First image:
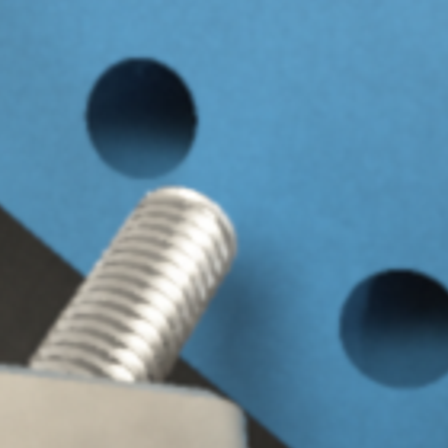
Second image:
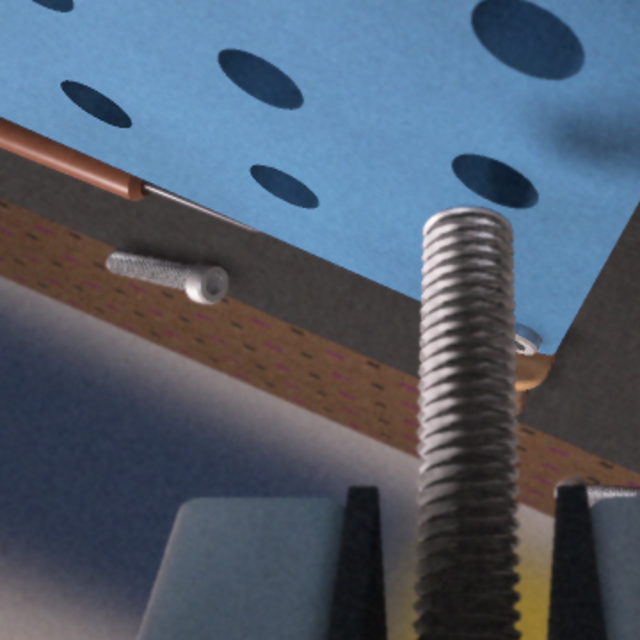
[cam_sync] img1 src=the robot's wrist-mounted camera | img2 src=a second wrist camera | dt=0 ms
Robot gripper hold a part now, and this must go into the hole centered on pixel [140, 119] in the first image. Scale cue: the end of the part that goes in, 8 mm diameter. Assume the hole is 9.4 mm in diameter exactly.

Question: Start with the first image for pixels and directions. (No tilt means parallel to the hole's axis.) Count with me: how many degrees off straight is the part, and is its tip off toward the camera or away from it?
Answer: 15 degrees, toward the camera.

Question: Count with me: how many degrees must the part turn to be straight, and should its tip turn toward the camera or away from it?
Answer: 15 degrees, away from the camera.

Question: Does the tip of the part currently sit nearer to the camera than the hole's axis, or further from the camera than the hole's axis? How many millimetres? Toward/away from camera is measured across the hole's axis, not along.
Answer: 3.9 mm nearer

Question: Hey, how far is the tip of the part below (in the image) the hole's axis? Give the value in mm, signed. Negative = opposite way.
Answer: +8.8

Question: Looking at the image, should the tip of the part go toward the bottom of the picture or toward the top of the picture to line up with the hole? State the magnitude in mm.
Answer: 8.8 mm up

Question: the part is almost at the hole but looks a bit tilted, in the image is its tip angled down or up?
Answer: its tip is angled up.

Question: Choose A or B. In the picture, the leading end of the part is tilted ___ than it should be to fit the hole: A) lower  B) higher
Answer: B
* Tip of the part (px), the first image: (187, 230)
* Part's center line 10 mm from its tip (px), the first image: (128, 322)
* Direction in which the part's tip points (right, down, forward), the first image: [0.45, -0.69, 0.57]
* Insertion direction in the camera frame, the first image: [0.45, -0.33, 0.83]
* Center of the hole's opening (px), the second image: (495, 182)
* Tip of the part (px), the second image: (468, 228)
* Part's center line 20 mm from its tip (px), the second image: (467, 444)
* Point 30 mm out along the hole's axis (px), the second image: (363, 458)
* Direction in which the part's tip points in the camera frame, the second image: [-0.02, -0.87, 0.49]
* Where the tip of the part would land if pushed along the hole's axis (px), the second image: (511, 139)
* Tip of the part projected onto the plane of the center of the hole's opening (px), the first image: (232, 202)

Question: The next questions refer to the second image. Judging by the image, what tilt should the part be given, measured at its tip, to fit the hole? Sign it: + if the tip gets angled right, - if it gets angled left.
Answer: 21°

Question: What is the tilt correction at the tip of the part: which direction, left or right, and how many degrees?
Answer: Right, 21°
